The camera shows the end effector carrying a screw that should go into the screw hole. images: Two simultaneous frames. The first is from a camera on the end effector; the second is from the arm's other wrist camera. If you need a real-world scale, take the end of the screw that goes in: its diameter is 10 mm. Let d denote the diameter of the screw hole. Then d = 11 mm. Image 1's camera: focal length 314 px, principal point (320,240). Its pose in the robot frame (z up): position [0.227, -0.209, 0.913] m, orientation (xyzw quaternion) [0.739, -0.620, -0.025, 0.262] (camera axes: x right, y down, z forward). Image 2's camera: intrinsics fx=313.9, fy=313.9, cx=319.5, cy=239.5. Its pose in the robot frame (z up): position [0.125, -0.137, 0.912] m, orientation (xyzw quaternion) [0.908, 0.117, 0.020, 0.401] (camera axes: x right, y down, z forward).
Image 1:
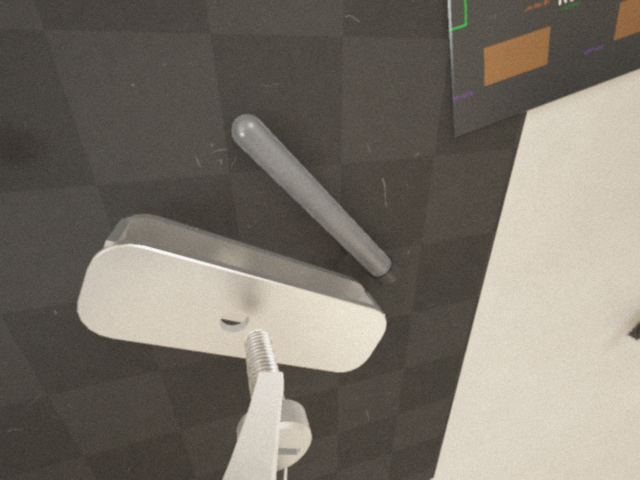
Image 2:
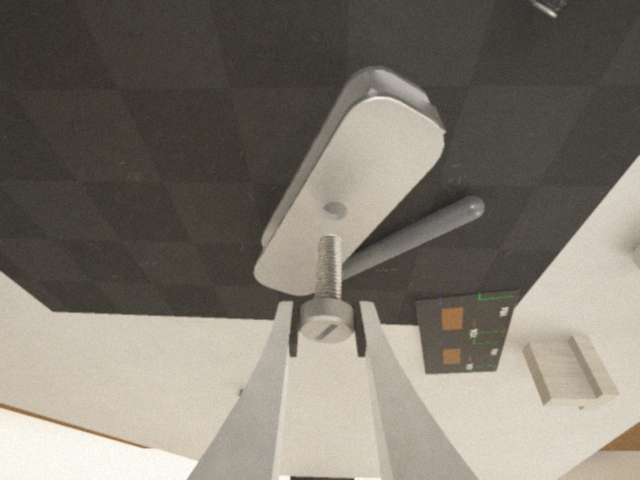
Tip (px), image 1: (257,338)
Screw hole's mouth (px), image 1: (234,321)
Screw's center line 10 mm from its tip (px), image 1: (261,359)
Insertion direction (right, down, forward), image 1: [-0.29, -0.42, 0.86]
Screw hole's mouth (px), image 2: (334,211)
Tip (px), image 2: (330,241)
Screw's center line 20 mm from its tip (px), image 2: (328,279)
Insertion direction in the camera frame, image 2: [0.06, -0.73, 0.68]
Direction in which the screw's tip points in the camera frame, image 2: [0.06, -0.73, 0.68]
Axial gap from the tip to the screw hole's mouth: 10.6 mm
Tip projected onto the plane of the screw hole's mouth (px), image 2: (331,223)
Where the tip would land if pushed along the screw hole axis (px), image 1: (254,320)
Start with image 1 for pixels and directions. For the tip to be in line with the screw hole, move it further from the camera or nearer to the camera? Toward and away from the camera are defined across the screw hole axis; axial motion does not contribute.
Nearer
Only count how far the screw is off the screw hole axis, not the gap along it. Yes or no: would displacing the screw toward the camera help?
Yes
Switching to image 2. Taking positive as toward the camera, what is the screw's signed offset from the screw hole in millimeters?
-7.5 mm
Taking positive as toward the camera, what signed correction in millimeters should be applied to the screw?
+7.5 mm
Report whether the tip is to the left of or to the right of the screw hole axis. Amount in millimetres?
1.3 mm left
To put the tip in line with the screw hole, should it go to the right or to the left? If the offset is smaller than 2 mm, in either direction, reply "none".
none
